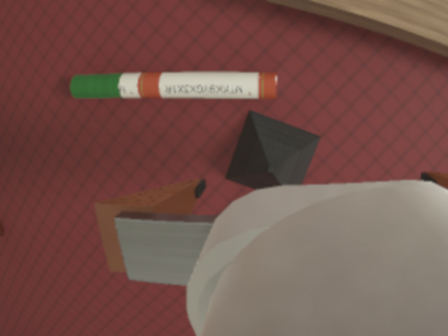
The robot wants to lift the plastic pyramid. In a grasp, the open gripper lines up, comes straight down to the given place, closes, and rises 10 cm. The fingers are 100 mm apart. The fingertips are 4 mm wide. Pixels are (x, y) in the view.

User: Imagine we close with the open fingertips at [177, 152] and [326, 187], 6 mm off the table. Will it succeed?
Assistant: No.
